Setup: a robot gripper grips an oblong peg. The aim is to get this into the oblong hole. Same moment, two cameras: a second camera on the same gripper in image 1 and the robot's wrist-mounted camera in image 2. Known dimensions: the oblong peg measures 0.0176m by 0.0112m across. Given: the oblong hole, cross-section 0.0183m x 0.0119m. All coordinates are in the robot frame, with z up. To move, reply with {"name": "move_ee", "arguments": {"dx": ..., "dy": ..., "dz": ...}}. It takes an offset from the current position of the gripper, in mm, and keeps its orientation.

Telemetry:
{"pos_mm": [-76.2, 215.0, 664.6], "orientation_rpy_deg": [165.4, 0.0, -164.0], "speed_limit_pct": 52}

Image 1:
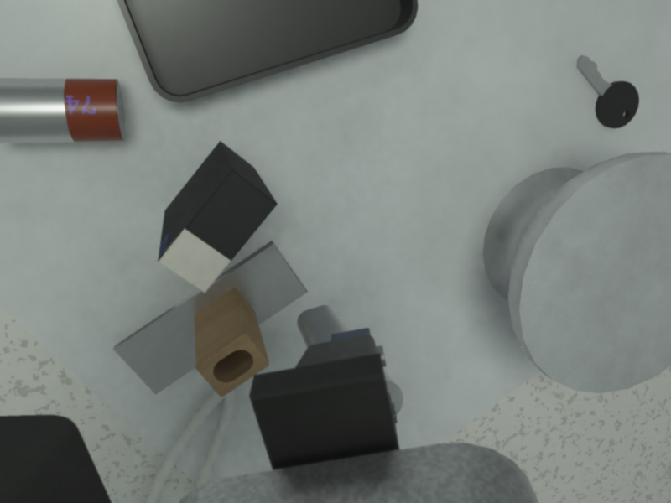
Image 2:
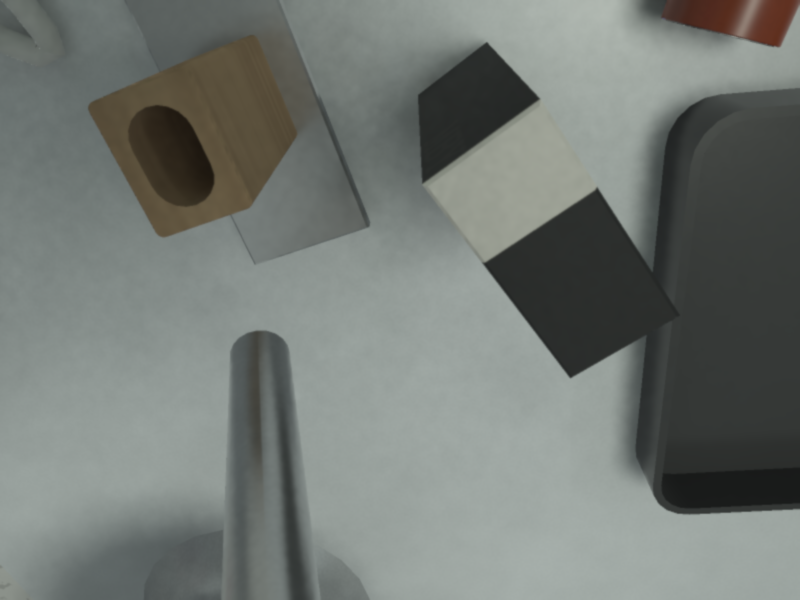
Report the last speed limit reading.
52%
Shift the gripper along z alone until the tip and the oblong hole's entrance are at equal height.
{"name": "move_ee", "arguments": {"dx": 0.0, "dy": 0.0, "dz": -7.2}}
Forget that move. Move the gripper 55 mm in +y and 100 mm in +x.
{"name": "move_ee", "arguments": {"dx": 100.0, "dy": 55.0, "dz": 0.0}}
